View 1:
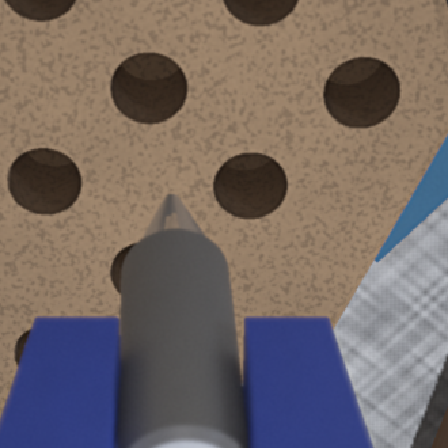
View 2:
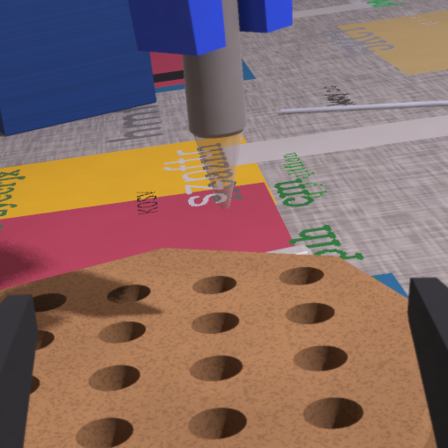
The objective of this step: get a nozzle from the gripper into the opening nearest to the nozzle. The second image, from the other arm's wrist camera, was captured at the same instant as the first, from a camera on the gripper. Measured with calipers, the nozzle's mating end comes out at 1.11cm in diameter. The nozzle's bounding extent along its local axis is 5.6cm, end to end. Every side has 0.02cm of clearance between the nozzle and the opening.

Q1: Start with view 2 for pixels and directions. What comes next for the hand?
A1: Move the nozzle 5.3 mm left and 0.5 mm to the far side. Then slide it straight in.

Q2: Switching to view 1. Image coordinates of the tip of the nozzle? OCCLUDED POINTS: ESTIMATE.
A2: (171, 201)

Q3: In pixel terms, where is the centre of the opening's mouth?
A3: (149, 88)

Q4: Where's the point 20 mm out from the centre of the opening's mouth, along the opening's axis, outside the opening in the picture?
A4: (146, 144)

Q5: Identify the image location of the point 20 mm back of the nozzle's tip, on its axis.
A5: (175, 281)

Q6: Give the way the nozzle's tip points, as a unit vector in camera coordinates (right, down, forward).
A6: [-0.03, -0.46, 0.89]

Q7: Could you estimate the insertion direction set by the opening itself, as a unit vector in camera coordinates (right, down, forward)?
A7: [0.00, -0.45, 0.89]

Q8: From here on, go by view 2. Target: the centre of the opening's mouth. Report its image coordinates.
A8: (215, 322)

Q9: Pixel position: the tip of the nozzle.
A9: (224, 207)

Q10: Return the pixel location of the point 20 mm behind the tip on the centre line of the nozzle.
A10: (217, 121)

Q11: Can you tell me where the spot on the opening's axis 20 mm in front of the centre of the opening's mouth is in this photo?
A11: (205, 245)

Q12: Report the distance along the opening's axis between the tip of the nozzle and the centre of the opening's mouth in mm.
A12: 28.7 mm

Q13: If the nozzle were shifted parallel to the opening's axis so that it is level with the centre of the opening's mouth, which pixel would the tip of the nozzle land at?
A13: (237, 321)

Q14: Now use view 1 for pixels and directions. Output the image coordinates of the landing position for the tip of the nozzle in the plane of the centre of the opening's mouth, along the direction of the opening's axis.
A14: (172, 114)
